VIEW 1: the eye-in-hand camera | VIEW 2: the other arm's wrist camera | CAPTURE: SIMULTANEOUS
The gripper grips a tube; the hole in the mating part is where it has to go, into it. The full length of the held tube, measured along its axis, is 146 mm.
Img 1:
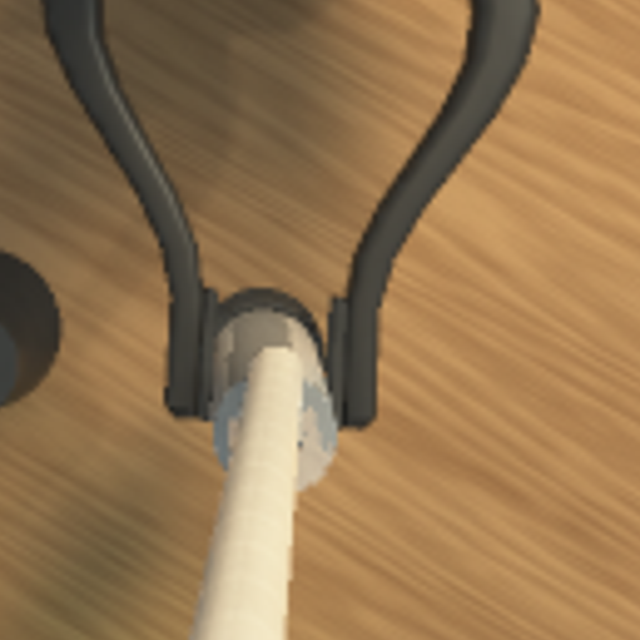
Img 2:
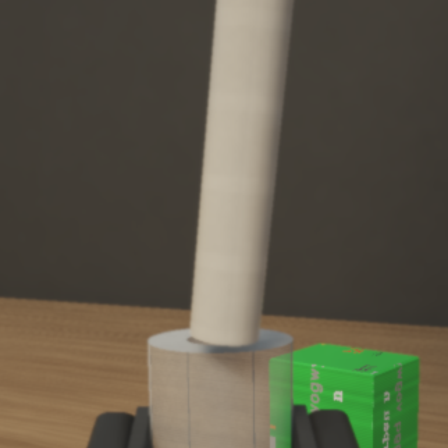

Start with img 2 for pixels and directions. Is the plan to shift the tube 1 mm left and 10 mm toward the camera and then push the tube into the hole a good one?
No. That move goes the wrong way. Tilt the tube's rear end 6° left and 5° away from the camera, pivoting on its tip. Move the tube 1 mm left and 10 mm away from the camera. Then push it straight in.
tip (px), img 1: (276, 373)
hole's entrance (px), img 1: (275, 434)
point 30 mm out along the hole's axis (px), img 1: (289, 522)
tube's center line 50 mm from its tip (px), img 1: (261, 475)
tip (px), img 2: (224, 335)
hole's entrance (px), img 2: (220, 339)
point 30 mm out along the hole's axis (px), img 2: (216, 98)
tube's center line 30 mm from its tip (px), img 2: (249, 63)
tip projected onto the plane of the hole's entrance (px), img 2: (224, 353)
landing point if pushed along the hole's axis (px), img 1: (275, 368)
